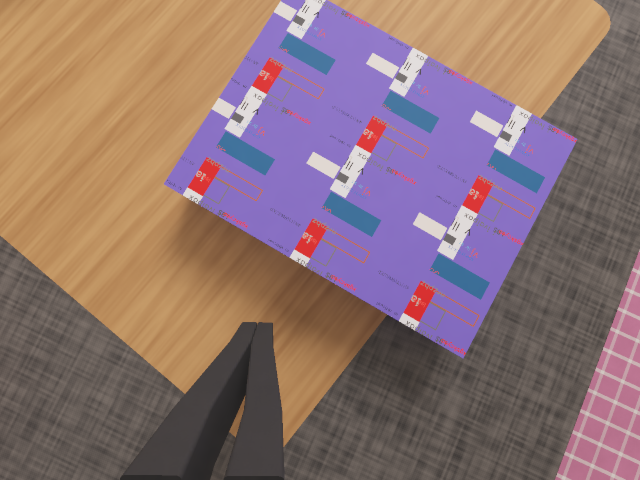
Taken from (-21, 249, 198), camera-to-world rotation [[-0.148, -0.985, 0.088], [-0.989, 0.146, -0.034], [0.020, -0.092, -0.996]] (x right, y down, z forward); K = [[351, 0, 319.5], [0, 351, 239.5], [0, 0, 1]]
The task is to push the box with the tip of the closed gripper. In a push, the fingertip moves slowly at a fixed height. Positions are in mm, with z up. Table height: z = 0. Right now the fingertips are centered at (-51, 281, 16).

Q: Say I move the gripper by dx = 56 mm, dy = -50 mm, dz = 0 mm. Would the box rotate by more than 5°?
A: No

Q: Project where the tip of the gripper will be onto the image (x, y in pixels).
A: (338, 219)

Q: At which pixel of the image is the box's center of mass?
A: (368, 171)

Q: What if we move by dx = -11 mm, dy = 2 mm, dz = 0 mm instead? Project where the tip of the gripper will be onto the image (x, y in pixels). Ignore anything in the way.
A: (256, 364)

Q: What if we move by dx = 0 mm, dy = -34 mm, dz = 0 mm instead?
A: (323, 330)
